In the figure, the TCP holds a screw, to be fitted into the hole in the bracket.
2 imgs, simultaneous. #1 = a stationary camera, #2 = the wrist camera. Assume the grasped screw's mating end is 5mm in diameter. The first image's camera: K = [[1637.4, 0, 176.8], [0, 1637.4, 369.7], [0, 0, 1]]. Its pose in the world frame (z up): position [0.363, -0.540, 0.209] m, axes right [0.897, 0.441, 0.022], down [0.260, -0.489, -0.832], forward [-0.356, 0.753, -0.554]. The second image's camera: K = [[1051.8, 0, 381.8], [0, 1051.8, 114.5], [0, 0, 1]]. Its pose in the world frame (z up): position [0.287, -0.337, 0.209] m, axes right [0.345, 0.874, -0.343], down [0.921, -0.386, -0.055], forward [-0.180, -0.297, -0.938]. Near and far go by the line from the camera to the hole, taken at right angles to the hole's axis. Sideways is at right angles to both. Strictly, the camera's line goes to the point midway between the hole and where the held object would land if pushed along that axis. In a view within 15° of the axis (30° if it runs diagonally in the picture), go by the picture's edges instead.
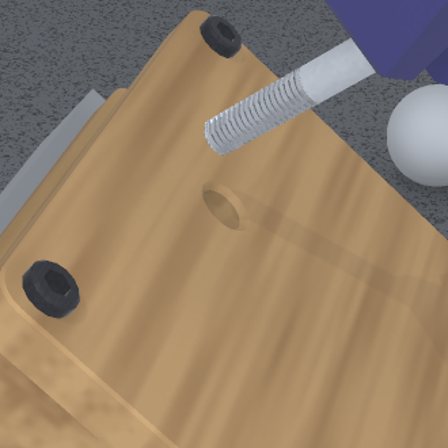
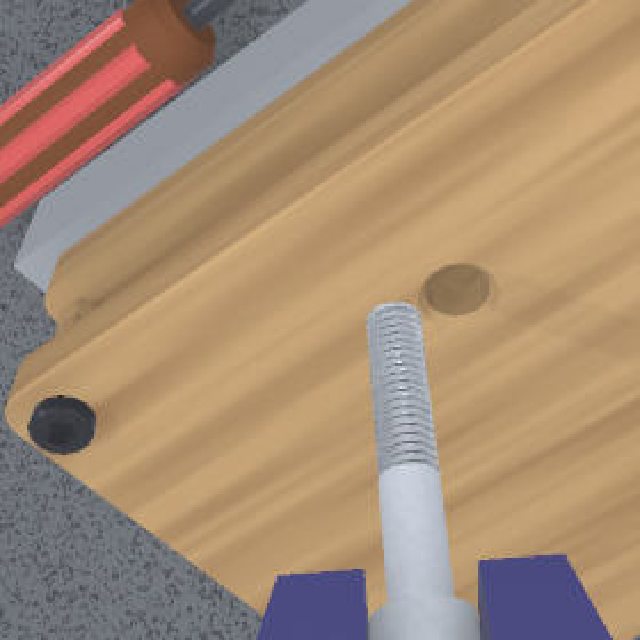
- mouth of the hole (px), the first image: [225, 206]
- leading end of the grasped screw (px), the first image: [216, 137]
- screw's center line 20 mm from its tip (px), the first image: [342, 67]
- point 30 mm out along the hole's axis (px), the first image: [387, 56]
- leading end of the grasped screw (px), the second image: [393, 317]
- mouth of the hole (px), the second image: [458, 296]
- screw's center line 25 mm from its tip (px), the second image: [421, 603]
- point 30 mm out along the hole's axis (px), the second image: [506, 558]
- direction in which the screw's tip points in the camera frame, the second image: [-0.07, -0.68, 0.73]
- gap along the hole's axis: 8 mm
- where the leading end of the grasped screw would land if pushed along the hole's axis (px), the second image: [388, 263]
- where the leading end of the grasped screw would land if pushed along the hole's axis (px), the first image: [176, 176]
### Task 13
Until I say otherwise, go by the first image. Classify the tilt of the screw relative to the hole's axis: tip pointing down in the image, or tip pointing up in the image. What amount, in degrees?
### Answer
up, 12°
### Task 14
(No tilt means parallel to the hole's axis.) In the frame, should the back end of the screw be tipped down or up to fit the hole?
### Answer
up
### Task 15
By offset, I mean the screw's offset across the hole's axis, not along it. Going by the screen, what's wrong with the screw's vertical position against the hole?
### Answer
It's high
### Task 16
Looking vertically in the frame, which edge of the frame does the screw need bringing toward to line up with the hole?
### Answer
The bottom edge
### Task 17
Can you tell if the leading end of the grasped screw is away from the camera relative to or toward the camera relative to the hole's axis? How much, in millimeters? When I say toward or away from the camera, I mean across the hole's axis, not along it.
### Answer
toward, 4 mm
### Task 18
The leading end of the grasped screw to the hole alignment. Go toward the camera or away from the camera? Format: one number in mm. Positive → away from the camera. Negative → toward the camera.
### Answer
4
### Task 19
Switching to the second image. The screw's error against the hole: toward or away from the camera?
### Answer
Toward
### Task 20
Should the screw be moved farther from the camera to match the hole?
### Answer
Yes
